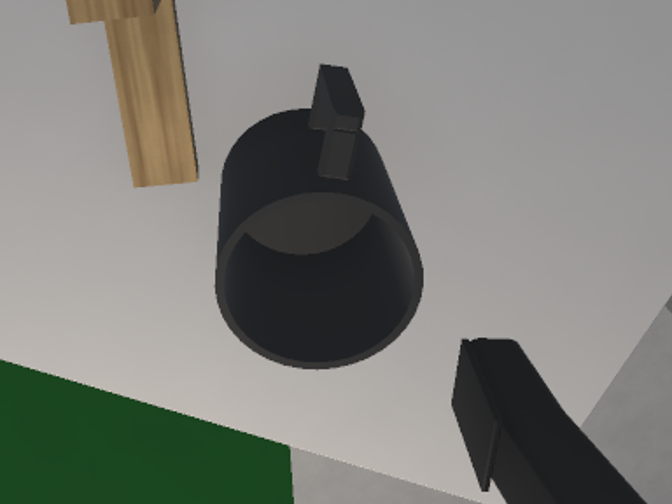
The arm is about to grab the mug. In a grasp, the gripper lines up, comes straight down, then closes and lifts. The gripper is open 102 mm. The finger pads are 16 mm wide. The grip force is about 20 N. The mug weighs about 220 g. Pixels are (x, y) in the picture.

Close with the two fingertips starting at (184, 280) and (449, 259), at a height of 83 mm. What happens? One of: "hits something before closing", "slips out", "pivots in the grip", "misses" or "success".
success
